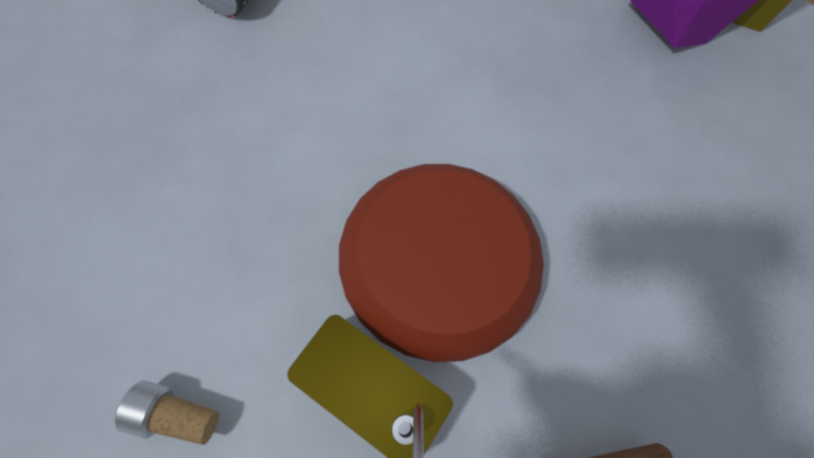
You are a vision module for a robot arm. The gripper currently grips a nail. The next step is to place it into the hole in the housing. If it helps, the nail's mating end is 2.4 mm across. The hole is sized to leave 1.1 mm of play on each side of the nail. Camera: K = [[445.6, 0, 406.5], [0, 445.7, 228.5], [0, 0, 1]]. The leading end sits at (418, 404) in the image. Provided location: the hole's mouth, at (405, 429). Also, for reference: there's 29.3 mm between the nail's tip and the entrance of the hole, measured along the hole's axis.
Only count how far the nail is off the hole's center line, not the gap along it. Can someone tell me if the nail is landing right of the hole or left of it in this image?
It's landing right of it.
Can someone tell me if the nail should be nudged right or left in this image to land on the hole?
It should be nudged left.
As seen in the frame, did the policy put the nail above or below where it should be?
Above
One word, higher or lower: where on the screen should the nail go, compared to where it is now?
lower
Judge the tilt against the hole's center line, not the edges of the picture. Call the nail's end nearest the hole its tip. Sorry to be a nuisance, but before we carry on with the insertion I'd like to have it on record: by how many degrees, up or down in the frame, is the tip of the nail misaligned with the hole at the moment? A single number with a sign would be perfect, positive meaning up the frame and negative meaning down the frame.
+33°
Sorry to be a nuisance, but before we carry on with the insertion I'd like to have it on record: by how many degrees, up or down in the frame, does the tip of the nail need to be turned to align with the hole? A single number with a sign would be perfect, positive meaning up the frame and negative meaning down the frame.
-33°
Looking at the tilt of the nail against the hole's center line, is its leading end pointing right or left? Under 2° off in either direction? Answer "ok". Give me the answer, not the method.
Right
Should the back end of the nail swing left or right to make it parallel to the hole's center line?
Right
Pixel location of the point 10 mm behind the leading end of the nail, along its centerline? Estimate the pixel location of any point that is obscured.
(418, 429)
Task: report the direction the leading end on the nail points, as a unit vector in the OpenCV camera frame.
[0.02, -0.21, 0.98]
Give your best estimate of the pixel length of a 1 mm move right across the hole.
3.2
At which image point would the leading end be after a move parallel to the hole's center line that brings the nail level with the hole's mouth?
(411, 403)
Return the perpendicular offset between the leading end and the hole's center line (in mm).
7.8
